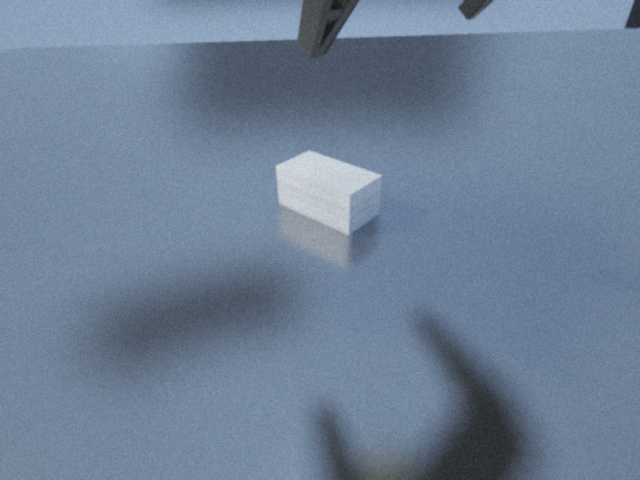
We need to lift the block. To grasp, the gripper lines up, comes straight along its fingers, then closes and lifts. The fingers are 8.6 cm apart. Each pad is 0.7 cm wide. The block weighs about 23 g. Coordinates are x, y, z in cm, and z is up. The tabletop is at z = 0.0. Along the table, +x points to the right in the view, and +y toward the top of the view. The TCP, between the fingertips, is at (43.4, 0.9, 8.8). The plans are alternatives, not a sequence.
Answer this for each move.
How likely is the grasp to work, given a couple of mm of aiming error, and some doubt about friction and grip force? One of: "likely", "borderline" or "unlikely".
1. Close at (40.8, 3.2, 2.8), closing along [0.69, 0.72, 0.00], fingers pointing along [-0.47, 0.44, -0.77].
unlikely
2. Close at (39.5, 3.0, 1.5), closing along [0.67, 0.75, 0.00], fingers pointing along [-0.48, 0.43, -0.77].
likely
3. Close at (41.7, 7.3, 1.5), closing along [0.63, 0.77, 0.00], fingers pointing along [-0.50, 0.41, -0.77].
unlikely
